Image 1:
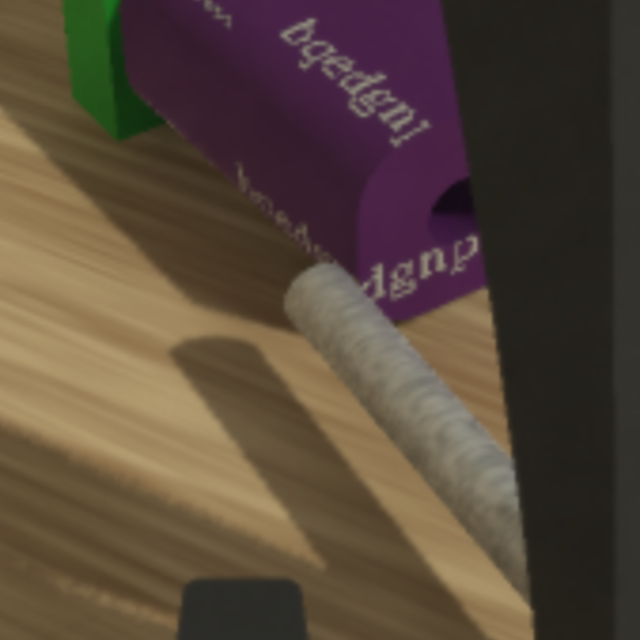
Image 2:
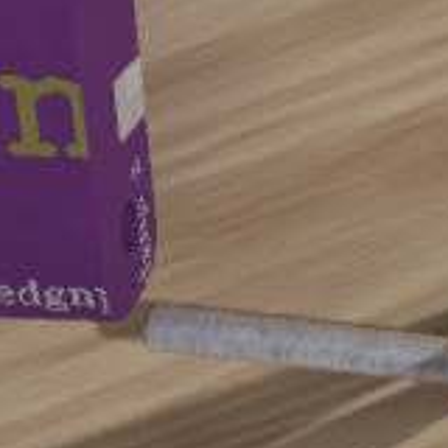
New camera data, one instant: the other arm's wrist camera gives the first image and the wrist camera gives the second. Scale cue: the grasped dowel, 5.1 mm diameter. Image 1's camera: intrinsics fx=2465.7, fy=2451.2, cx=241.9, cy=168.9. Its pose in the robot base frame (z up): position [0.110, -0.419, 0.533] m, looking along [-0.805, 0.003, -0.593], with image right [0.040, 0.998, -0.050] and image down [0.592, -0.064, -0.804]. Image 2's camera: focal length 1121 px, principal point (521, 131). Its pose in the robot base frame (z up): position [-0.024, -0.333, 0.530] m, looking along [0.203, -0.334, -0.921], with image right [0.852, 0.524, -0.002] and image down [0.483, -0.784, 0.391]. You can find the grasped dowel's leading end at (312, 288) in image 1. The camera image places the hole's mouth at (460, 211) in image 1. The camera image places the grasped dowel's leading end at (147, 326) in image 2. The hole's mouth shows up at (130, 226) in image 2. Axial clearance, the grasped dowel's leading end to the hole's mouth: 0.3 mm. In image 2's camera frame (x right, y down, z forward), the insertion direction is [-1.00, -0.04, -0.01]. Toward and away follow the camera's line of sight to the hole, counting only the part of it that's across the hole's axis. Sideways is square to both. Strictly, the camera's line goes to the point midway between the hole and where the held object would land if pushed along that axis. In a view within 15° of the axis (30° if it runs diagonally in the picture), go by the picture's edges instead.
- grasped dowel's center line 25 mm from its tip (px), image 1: (499, 506)
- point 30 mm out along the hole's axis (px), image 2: (414, 236)
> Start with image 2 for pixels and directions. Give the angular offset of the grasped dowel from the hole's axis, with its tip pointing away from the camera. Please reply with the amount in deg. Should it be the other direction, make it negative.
-2
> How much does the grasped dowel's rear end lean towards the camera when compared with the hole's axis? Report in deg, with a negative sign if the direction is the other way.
-2
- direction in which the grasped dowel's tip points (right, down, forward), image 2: [-0.99, -0.12, -0.04]
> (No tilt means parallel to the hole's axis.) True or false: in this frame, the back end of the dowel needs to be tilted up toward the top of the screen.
True
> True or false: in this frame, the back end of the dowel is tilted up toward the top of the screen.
False
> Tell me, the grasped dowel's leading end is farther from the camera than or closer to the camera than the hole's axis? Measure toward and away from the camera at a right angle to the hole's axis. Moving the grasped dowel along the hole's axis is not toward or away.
farther
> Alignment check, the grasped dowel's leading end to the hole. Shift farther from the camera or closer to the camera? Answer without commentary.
closer
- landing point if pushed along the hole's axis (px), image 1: (309, 286)
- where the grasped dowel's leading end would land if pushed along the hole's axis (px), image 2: (144, 326)
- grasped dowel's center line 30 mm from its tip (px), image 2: (416, 356)
